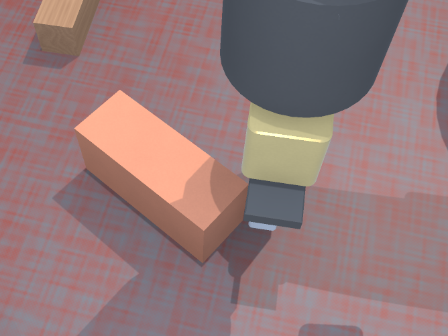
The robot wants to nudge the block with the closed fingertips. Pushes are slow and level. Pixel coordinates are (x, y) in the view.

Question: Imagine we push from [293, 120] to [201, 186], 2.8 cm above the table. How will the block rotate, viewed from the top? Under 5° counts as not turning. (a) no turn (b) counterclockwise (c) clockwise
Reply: c
